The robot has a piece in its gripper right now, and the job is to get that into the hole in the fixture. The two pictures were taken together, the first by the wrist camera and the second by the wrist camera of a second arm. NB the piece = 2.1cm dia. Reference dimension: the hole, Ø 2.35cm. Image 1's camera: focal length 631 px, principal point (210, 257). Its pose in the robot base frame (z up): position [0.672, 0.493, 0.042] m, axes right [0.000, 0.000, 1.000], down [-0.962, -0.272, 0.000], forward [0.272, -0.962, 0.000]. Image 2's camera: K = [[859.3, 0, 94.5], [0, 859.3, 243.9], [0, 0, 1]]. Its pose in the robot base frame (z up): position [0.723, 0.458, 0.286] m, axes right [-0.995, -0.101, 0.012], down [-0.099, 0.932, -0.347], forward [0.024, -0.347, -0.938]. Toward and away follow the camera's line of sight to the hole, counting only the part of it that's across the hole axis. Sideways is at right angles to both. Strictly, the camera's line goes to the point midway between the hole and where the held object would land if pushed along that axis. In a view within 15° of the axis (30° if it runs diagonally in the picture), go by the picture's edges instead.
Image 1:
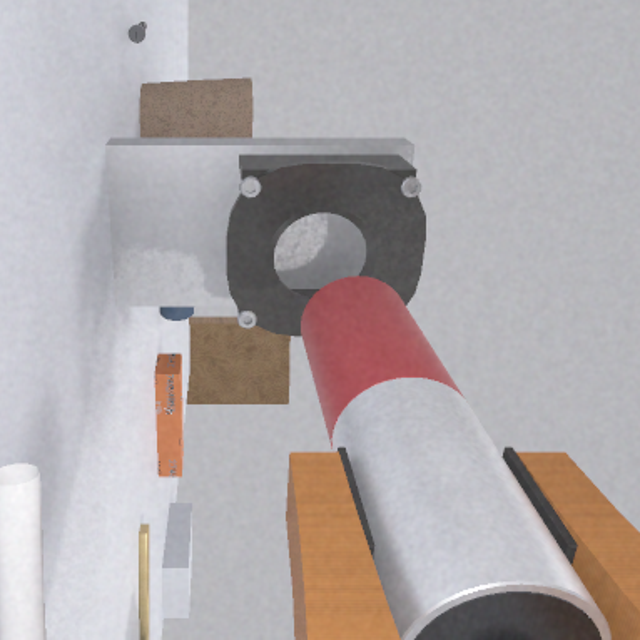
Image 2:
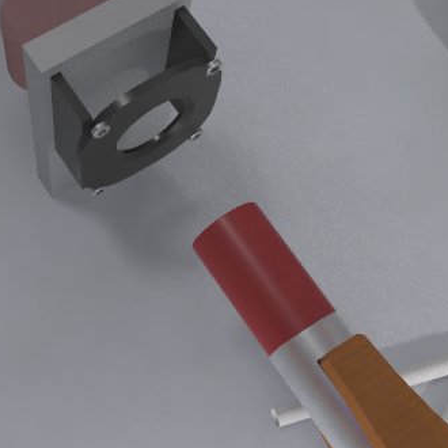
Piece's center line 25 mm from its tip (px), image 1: (384, 395)
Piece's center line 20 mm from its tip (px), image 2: (266, 284)
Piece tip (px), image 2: (223, 224)
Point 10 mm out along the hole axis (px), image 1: (328, 275)
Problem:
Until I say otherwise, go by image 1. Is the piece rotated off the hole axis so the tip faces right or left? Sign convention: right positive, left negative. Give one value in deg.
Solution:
0.0
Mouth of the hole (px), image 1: (321, 259)
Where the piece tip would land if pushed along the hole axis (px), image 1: (324, 258)
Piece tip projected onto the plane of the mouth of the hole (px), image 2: (153, 129)
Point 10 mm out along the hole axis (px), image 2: (174, 157)
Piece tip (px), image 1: (353, 323)
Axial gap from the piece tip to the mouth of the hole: 34.2 mm
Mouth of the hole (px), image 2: (154, 130)
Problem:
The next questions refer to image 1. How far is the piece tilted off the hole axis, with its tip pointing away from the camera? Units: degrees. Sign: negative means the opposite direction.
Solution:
0.3
